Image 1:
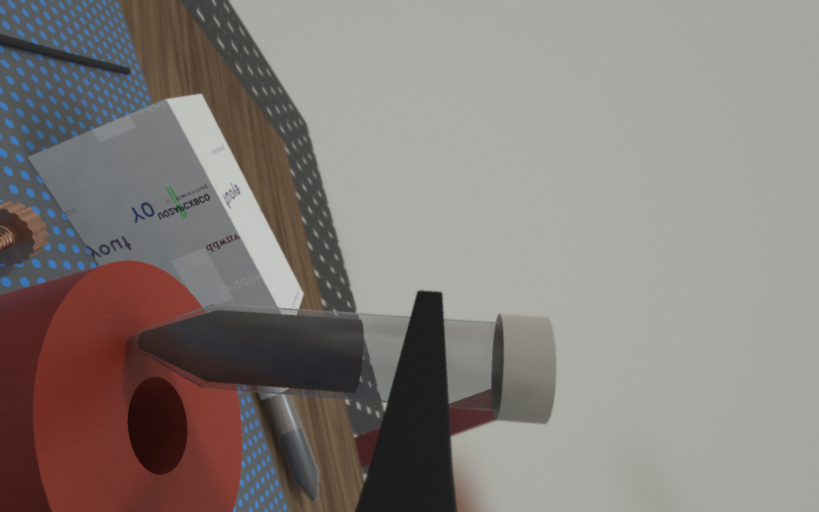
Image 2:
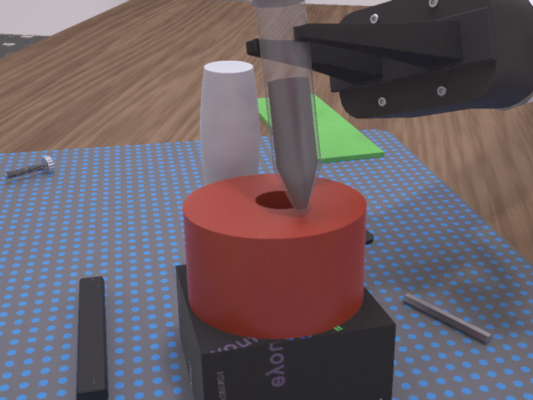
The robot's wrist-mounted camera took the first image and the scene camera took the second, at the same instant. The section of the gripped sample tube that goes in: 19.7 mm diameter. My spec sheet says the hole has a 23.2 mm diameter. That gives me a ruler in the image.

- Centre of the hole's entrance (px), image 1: (160, 424)
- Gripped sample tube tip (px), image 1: (139, 340)
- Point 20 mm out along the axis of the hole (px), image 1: (237, 403)
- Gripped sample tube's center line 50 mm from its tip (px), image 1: (346, 355)
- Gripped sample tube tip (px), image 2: (301, 211)
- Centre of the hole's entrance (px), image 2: (281, 199)
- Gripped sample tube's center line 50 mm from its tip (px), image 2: (288, 87)
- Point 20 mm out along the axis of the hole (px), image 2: (281, 155)
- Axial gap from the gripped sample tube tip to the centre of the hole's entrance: 2 mm
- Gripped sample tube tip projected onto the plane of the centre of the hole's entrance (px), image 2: (301, 216)
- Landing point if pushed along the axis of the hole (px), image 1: (131, 342)

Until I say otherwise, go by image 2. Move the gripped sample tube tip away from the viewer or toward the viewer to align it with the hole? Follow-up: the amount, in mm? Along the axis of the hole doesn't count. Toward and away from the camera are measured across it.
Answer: Away, 19 mm

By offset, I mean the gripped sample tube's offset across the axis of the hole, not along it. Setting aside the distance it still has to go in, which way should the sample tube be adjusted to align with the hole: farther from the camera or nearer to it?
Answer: Farther

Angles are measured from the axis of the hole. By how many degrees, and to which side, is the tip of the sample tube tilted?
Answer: 5.7° to the right

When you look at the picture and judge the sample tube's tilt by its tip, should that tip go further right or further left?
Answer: The tip should go further left.

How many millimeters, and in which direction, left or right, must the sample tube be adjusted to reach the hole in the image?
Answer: 8 mm, left

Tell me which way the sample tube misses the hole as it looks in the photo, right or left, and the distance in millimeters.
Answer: Right, 8 millimeters

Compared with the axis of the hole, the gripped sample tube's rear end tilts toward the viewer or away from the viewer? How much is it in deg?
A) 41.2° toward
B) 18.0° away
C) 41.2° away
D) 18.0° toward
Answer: B

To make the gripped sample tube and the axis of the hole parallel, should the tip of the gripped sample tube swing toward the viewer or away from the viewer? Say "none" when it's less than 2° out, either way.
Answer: Away
